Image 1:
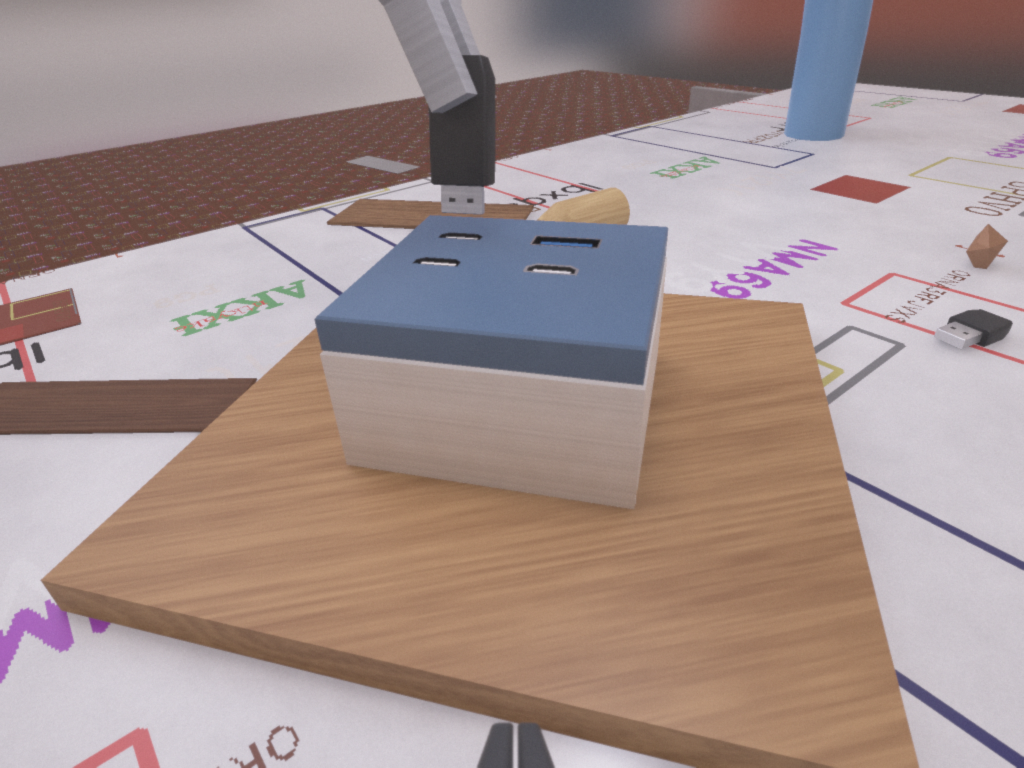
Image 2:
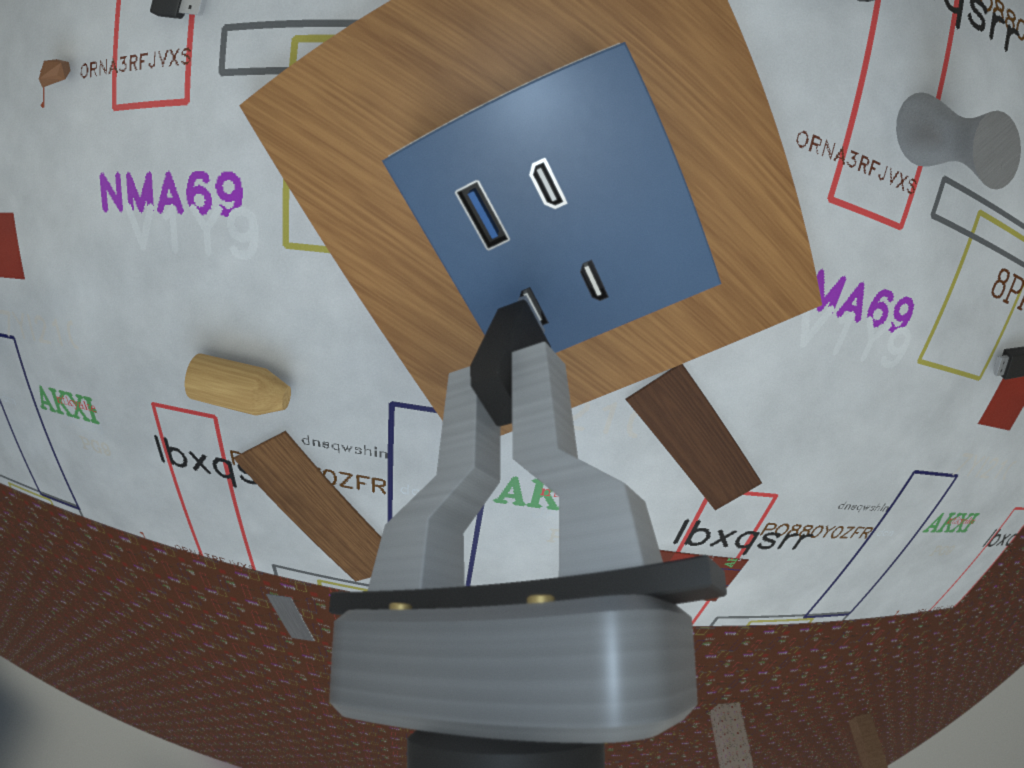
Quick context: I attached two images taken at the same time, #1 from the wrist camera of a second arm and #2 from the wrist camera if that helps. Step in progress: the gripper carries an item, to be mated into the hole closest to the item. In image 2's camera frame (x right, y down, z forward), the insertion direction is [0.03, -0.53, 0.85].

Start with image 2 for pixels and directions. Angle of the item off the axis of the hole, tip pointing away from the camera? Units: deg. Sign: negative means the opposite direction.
-5
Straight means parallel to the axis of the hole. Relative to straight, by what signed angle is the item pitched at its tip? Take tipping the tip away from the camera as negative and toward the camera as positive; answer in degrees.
+5°
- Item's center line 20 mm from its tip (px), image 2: (517, 347)
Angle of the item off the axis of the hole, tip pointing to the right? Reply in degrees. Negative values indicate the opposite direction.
+10
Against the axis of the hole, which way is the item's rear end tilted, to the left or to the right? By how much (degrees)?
10 deg left
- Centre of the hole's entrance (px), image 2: (532, 308)
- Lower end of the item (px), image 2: (529, 314)
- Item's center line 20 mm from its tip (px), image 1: (462, 148)
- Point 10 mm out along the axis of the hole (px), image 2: (532, 320)
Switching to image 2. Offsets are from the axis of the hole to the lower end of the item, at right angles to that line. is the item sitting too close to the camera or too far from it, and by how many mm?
too close to the camera, 1 mm
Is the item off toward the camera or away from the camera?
toward the camera
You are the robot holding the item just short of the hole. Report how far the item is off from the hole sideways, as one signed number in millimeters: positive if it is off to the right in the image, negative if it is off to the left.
-1 mm
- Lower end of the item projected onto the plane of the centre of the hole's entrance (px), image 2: (529, 305)
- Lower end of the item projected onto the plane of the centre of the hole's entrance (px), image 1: (465, 235)
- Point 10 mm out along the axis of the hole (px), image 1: (458, 206)
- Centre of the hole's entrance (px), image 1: (461, 236)
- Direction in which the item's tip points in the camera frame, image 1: [-0.01, 0.92, 0.38]
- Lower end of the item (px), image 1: (463, 212)
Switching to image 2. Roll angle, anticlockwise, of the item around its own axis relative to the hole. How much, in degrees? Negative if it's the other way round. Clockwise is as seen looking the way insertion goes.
0
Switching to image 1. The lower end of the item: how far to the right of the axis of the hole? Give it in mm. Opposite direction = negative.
+1
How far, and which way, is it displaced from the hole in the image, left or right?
1 mm right
